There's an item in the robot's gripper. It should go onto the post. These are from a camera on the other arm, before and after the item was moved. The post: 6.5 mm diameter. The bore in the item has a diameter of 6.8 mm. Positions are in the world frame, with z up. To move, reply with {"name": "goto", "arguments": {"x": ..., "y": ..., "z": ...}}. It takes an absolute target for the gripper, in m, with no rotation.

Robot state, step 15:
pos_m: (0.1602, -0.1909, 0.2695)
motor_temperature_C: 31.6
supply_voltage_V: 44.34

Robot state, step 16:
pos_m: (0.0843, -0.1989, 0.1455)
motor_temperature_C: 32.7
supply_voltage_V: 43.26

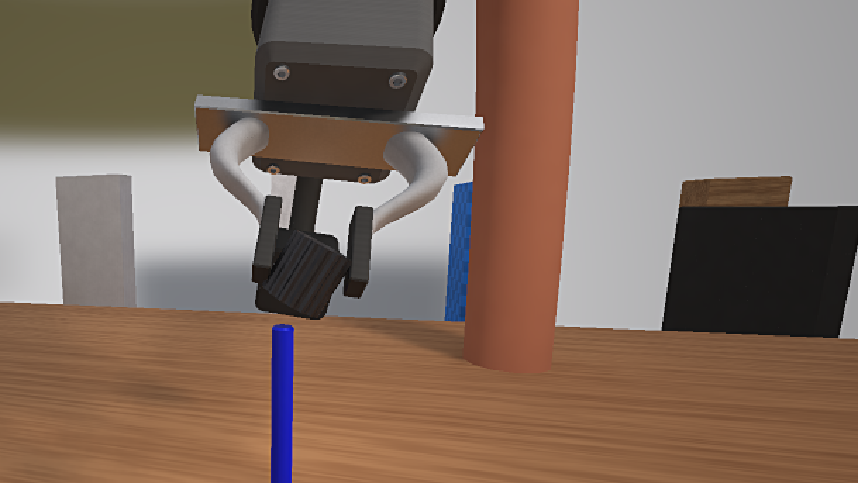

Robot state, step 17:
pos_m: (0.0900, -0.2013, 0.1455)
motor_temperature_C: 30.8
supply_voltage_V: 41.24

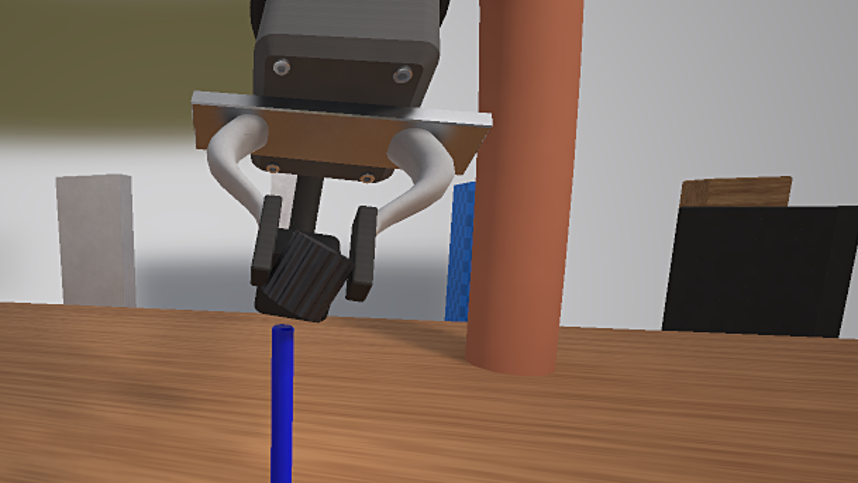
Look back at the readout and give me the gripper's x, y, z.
(0.0900, -0.2013, 0.1455)
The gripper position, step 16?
(0.0843, -0.1989, 0.1455)
